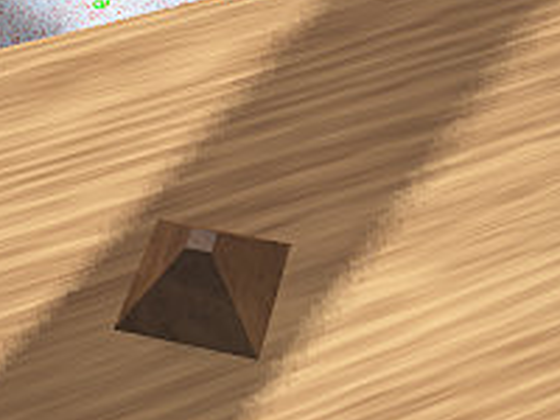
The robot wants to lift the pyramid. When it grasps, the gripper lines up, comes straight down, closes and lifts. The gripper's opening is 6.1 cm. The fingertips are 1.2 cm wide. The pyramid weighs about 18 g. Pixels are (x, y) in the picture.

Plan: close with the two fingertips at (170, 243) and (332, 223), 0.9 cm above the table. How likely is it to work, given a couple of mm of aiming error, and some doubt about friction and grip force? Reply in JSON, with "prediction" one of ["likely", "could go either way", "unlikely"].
{"prediction": "unlikely"}
